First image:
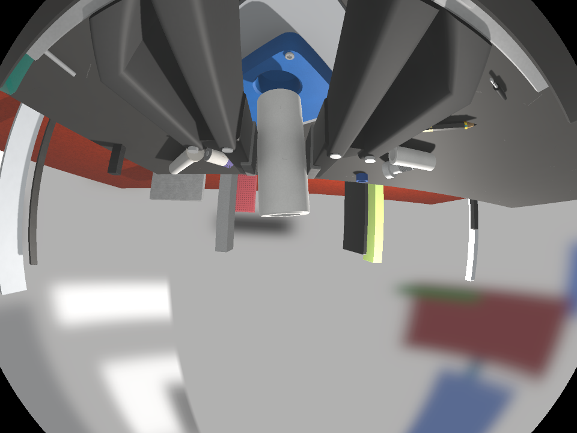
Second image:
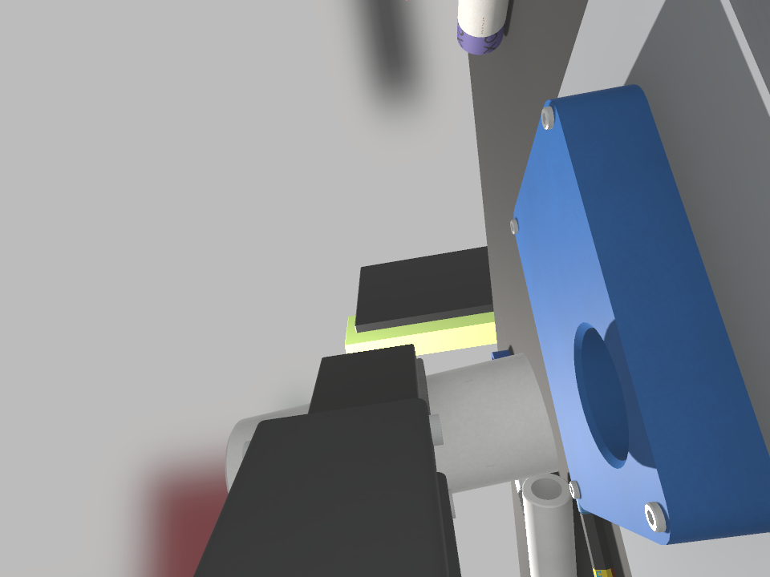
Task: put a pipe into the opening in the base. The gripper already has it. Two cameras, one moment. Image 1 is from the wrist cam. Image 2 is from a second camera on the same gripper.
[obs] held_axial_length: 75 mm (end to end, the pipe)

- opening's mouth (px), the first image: [277, 86]
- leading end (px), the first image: [279, 101]
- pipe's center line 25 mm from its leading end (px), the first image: [280, 133]
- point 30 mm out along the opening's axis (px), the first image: [274, 121]
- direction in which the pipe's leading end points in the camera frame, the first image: [-0.05, -1.00, 0.06]
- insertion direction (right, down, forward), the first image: [0.05, -1.00, 0.06]
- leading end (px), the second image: [538, 410]
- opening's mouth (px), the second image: [597, 393]
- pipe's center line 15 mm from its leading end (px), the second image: [478, 424]
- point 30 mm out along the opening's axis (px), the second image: [474, 411]
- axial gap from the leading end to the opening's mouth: 14.6 mm
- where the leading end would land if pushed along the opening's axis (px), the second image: [599, 401]
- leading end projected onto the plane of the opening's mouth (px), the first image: [280, 85]
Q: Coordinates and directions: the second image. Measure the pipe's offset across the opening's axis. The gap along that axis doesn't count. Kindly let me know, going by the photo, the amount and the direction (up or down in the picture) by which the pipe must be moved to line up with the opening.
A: Up, 2.0 mm
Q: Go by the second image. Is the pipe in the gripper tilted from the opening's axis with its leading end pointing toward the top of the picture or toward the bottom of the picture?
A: up
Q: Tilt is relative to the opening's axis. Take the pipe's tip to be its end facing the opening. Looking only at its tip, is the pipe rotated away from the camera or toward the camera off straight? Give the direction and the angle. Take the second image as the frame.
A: Toward the camera, 3.5°
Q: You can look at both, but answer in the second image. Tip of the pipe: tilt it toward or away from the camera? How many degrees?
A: Away, 3.5°
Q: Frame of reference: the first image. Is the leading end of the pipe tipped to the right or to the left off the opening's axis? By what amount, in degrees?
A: 5.7° left
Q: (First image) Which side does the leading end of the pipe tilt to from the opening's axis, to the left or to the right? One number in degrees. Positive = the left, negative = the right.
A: 5.7
